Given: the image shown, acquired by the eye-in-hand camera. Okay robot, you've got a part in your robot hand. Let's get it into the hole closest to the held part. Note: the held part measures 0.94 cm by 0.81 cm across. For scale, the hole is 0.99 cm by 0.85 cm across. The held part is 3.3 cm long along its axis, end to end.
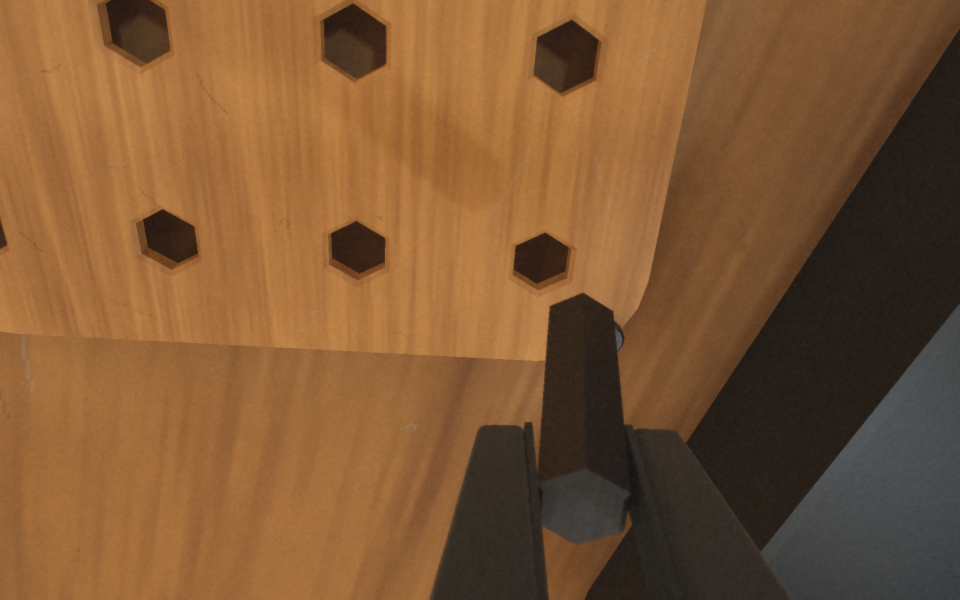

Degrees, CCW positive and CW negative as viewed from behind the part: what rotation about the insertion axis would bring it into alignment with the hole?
-3°
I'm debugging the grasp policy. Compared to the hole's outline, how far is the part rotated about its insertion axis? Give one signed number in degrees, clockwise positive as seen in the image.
-3°
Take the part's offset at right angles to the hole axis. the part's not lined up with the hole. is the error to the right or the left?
to the right
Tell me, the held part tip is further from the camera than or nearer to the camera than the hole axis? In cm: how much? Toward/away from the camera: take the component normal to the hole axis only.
Further, 0.1 cm
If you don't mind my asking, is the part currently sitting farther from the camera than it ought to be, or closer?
farther
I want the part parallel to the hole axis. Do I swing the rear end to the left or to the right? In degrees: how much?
Right, 8 deg
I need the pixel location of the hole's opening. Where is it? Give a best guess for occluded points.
[542, 264]
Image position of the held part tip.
[579, 321]
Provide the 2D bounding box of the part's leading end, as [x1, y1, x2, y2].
[551, 296, 608, 346]
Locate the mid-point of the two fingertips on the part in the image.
[575, 444]
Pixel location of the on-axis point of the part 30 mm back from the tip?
[581, 486]
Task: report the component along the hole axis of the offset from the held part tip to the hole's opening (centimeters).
1.7 cm
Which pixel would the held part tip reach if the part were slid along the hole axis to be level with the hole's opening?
[563, 266]
